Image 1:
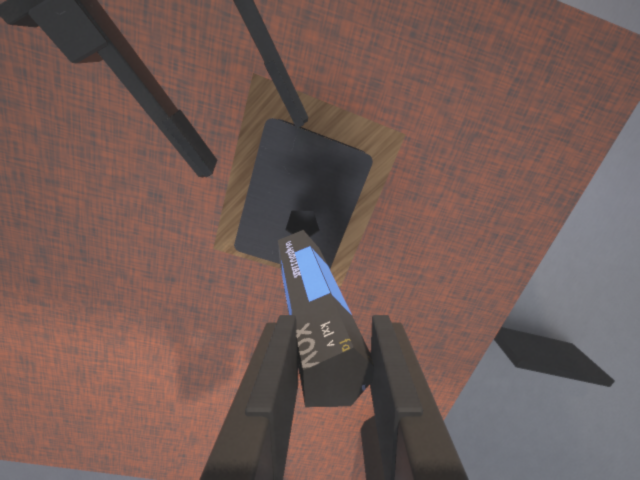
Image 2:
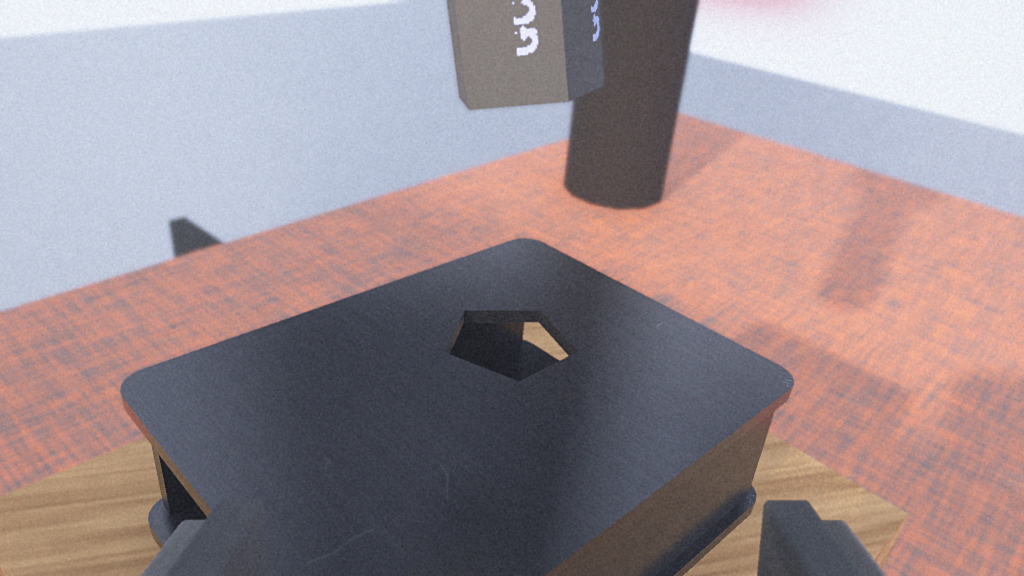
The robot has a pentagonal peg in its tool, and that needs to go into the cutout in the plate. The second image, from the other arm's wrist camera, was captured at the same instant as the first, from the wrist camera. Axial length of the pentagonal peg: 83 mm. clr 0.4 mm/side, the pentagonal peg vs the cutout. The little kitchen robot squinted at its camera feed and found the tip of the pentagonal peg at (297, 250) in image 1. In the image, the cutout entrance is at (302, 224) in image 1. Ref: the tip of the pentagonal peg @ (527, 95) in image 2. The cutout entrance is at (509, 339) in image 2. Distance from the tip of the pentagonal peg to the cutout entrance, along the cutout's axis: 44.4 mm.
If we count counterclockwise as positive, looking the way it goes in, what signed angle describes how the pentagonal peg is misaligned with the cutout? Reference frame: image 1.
20°
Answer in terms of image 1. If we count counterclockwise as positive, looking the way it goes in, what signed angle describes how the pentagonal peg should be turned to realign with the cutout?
-20°
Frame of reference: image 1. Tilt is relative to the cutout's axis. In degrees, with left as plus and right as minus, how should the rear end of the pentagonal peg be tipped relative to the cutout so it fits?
+13°
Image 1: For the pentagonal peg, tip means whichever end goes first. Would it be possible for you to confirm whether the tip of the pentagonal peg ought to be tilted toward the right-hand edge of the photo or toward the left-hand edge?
It ought to be tilted toward the right-hand edge.
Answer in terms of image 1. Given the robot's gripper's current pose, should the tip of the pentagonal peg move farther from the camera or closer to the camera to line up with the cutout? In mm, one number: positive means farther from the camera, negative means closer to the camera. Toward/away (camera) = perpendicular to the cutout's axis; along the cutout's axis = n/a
+1.2
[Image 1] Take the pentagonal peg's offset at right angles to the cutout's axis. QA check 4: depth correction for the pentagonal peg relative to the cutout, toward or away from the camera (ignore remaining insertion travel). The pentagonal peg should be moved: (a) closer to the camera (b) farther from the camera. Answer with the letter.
b
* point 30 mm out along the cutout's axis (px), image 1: (298, 241)
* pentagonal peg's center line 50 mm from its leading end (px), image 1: (315, 307)
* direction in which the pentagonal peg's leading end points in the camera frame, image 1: [-0.25, -0.39, 0.88]
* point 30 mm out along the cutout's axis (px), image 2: (524, 183)
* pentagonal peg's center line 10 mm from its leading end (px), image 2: (520, 25)
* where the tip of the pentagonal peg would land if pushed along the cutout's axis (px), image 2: (504, 341)
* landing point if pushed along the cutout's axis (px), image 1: (303, 223)
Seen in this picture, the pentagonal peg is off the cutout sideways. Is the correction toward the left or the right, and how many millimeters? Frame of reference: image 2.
Toward the right, 0.8 mm
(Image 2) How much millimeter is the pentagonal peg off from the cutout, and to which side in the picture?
0.8 mm to the left
